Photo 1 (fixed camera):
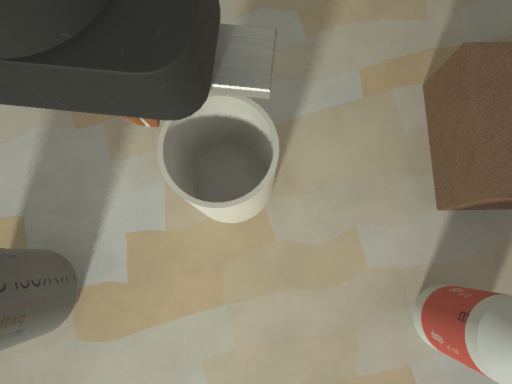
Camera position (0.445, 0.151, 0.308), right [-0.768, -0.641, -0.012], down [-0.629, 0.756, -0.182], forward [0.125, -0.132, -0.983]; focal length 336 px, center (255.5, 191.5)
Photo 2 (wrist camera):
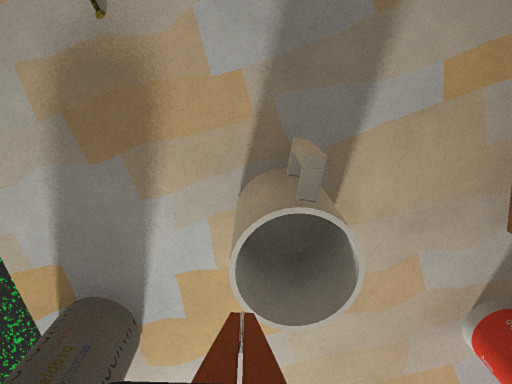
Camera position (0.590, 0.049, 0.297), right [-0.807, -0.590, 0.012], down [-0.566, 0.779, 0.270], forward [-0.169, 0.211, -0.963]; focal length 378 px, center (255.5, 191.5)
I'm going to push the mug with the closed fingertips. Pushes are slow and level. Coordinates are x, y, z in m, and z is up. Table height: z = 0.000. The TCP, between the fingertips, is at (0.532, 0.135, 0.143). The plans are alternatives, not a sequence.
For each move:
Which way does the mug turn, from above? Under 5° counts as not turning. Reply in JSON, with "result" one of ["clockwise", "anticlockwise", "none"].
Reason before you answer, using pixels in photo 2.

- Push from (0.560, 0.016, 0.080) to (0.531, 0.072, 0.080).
Center of mass: (289, 226)
Path: (330, 69) to (308, 179)
Looking along the push, its line passes 0.001 m right of the center of mass.
That leaves almost no lever to turn it.
Answer: {"result": "none"}

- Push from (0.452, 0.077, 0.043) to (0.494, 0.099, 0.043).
Center of mass: (289, 226)
Path: (382, 236) to (318, 226)
Looking along the push, its line passes 0.003 m right of the center of mass.
That leaves almost no lever to turn it.
Answer: {"result": "none"}
